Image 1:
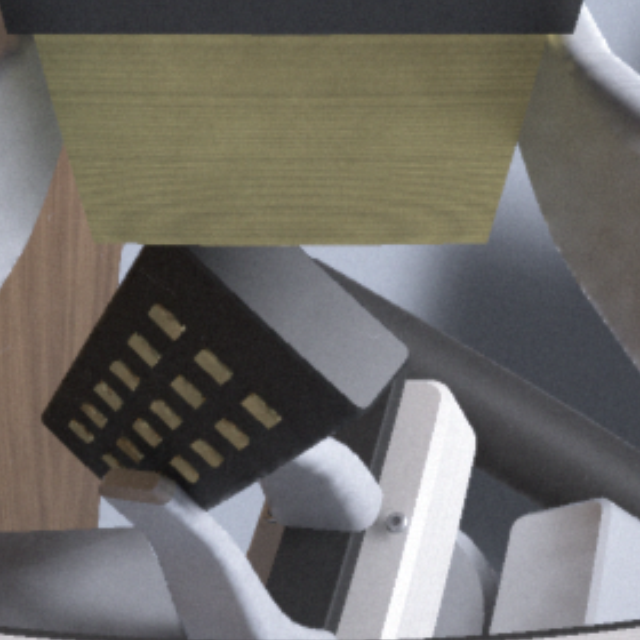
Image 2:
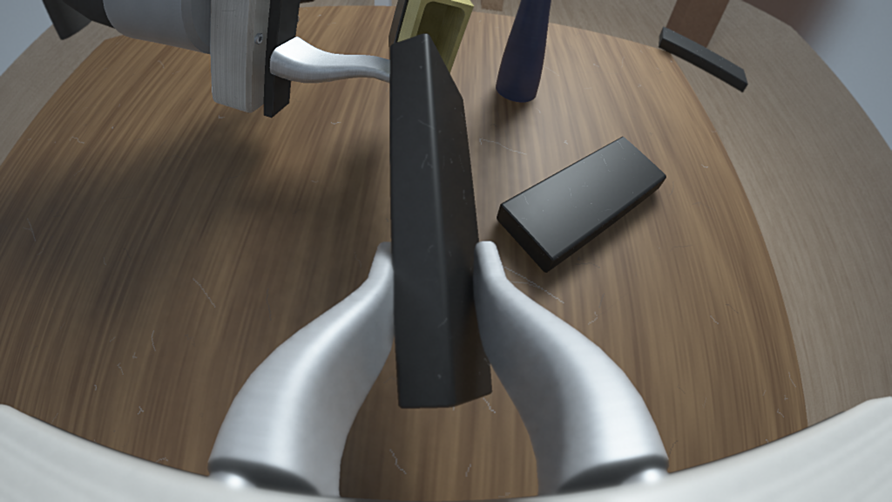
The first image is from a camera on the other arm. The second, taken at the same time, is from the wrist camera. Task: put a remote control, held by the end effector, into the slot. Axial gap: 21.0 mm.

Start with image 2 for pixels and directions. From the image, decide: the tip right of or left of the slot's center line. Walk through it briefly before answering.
Tip at x=429, y=74, slot at x=432, y=50
Gap along the axis ≈ 21.0 mm
Pushed straight in, it lands at x=423, y=49
Its miss has a component of 8.0 px left
Scale that way ≈ 2.84 px/mm
Offset = 8.0 / 2.84 = 2.8 mm
Final answer: Left

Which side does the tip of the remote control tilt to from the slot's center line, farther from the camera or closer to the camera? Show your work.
Tip at x=429, y=74
50 mm back along its center line: x=440, y=223
If it were straight, that would be at x=452, y=176
The difference has a component of 52.9 px farther from the camera
At about 3.08 px/mm, that's 52.9 / 3.08 = 17.2 mm
Its rear end leans asin(17.2 / 50) = 20° that way, so its tip points closer to the camera
Final answer: Closer

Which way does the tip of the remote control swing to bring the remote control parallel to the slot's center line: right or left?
Left

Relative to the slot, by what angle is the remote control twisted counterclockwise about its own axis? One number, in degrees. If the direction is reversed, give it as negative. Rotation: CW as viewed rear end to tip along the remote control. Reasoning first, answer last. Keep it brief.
Across its tip, its midline runs from x=413, y=79 to x=446, y=69
Matched to the slot, that would run from x=412, y=71 to x=446, y=77
So it's rolled about 38° counterclockwise
Final answer: +38

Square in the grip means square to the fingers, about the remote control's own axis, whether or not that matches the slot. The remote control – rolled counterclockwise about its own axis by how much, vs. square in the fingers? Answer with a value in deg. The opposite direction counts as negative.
+20

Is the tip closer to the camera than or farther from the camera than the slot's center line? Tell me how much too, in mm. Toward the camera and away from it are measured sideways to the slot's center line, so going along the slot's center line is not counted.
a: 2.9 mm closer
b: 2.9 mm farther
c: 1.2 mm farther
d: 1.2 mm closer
d

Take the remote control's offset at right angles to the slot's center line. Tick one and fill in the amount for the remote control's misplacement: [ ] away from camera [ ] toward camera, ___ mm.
Toward camera, 1.2 mm
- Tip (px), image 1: x=288, y=289
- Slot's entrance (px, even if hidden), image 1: x=290, y=172
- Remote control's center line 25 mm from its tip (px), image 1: x=224, y=354
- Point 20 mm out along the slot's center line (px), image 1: x=290, y=263
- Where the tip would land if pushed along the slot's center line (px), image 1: x=288, y=196

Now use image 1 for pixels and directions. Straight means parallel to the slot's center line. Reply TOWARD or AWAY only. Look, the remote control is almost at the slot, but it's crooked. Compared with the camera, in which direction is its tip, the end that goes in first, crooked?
TOWARD

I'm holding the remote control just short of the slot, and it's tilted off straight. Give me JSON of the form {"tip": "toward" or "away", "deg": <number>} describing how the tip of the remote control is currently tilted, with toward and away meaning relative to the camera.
{"tip": "toward", "deg": 4}

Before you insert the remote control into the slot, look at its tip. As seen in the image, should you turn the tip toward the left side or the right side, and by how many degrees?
The left side, 21 degrees

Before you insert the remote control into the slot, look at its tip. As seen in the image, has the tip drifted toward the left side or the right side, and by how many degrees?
The right side, 21 degrees
